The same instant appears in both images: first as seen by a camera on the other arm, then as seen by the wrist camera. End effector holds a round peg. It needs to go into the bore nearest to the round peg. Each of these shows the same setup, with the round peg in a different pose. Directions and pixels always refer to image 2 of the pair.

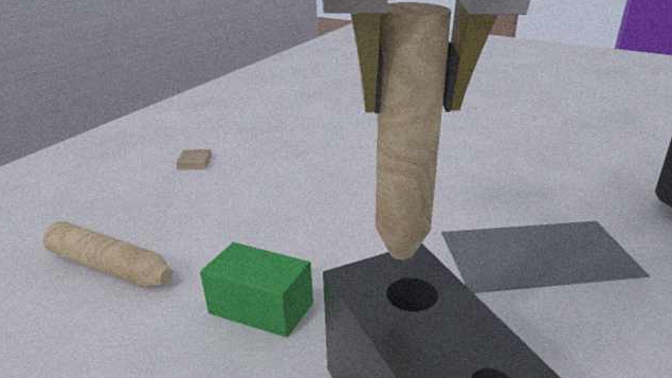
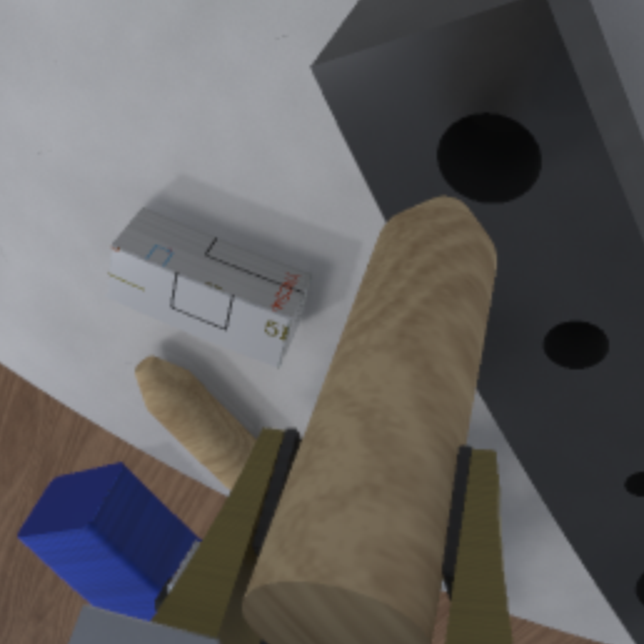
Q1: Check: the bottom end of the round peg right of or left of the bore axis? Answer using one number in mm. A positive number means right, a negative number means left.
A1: -5.3
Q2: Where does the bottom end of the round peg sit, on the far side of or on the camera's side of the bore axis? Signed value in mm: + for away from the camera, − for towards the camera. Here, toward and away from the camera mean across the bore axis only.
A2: 1.9
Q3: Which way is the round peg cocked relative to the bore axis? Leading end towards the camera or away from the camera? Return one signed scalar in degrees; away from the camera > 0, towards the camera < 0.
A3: -1

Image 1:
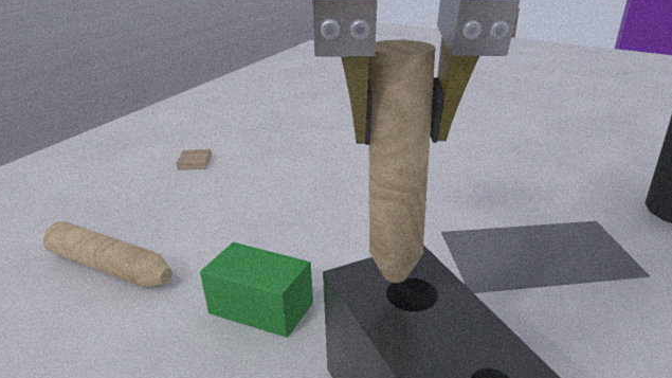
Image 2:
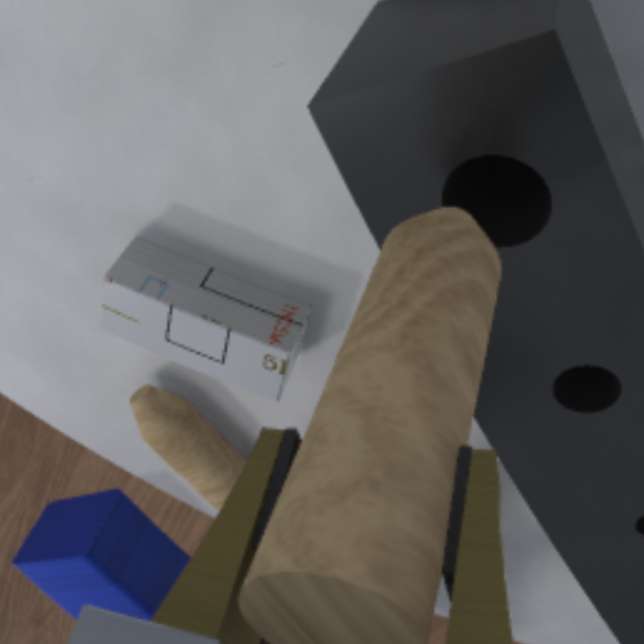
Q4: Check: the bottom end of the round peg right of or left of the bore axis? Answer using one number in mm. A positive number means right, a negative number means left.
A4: -7.3
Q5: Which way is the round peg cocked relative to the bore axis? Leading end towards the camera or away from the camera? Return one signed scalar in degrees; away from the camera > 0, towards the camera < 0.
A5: 1
